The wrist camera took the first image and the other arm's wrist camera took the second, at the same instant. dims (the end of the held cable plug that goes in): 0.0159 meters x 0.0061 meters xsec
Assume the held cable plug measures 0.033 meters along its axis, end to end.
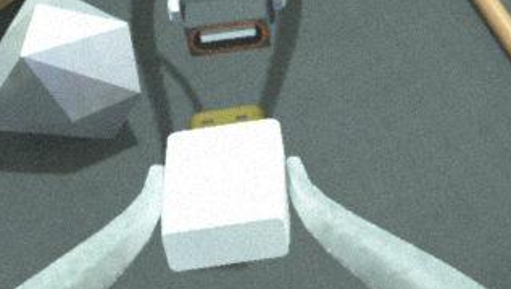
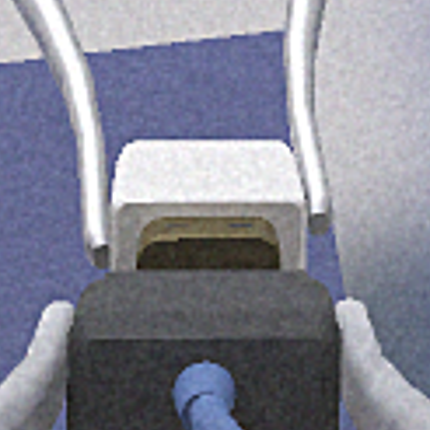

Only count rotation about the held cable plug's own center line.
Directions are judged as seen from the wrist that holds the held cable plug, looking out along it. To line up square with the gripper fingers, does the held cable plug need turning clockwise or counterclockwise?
Clockwise
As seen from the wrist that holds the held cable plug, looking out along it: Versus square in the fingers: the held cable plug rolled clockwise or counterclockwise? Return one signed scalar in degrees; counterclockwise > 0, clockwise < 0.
7.6
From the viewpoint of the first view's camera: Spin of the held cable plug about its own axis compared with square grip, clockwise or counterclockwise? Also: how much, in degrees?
7.6 degrees counterclockwise
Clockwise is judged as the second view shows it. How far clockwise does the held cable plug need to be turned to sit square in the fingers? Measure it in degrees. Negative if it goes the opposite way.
-7.6
